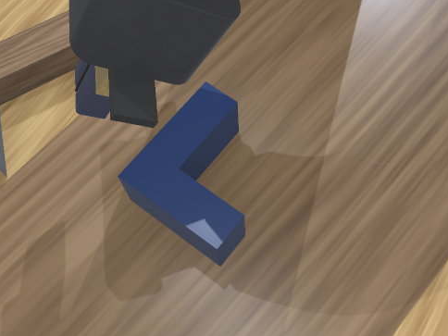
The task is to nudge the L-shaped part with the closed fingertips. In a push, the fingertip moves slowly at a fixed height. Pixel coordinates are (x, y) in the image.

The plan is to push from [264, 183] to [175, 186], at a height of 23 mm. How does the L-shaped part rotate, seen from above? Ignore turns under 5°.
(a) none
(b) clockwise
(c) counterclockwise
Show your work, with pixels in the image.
In the image, it goes mostly left.
The center of mass is at [189, 176]. Projected to the push's height, it's at [187, 171].
The push's line passes below the center of mass.
Pushing left, below the center of mass, turns it clockwise.
Answer: b
